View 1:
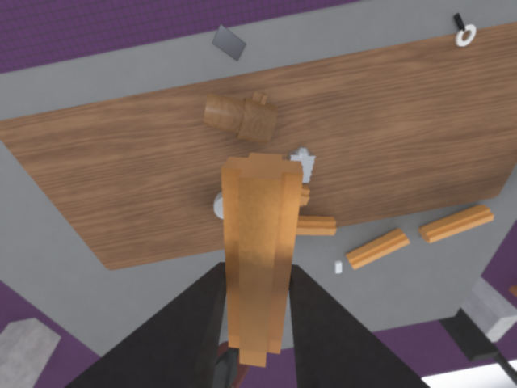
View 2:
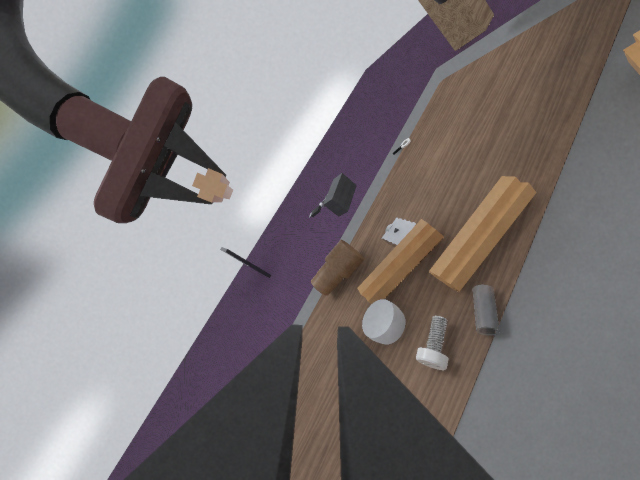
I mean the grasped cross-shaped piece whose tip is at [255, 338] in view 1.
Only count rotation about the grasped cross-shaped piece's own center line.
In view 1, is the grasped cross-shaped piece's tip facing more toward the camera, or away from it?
away

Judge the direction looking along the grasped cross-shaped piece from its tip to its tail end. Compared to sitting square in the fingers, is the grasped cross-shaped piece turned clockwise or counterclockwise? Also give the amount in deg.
5° counterclockwise

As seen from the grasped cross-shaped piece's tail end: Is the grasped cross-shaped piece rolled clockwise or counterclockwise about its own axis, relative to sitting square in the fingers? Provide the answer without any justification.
clockwise

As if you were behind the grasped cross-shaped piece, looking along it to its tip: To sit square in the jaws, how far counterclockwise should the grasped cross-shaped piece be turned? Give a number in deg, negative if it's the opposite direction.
5
